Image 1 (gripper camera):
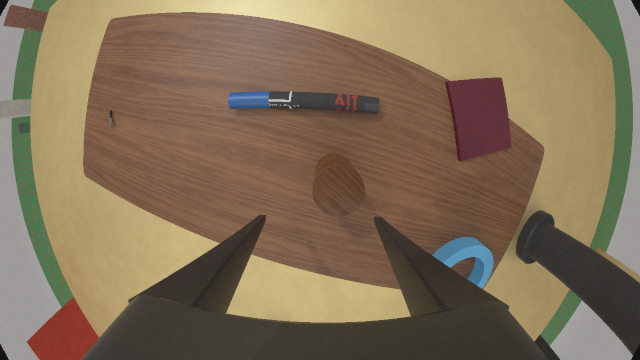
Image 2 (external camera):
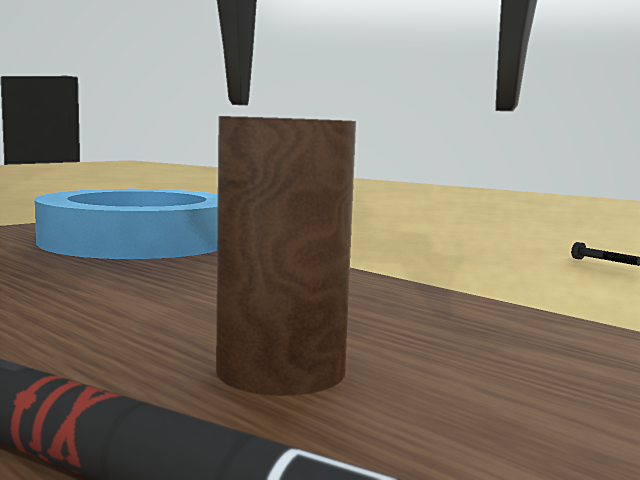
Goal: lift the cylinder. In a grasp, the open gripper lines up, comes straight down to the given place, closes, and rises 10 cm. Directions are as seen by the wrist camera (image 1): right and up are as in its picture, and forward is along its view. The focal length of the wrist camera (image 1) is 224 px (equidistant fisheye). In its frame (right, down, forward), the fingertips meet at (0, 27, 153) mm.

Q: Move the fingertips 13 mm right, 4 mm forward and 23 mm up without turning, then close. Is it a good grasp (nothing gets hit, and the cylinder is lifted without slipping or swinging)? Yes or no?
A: Yes
